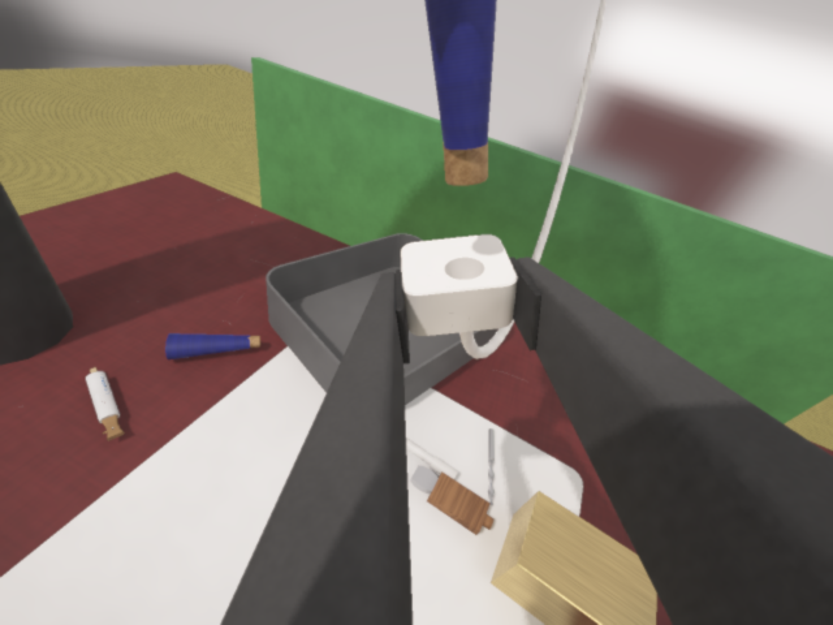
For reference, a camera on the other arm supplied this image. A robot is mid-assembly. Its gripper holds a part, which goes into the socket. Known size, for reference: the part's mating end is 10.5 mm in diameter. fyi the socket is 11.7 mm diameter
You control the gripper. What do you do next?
Tilt the part's tail end 2 degrees to the right and 7 degrees nearer to the camera, pivoting on its tip. Move the part 0.0006 m to the left and 0.0018 m nearer to the camera. Then guide it straight in.

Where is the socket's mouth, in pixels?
[464, 268]

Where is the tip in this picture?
[466, 180]

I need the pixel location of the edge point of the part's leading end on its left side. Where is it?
[446, 182]

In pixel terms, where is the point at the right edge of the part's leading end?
[486, 178]

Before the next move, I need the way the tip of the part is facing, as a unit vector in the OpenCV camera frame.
[0.11, 0.83, 0.55]

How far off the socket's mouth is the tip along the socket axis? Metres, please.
0.0250 m

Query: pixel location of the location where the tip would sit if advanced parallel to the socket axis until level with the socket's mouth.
[466, 264]
